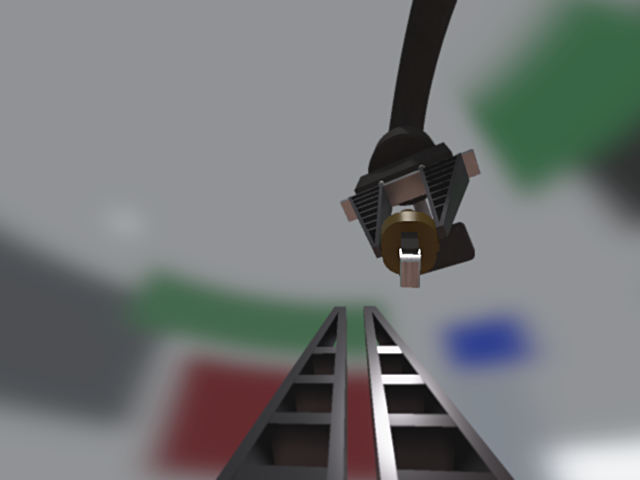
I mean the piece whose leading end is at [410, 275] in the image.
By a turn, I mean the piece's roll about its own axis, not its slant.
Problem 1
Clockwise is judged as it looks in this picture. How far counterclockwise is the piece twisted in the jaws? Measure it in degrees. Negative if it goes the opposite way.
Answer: -20
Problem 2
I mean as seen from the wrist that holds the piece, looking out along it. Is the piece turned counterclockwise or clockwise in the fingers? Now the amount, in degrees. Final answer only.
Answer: counterclockwise, 20°
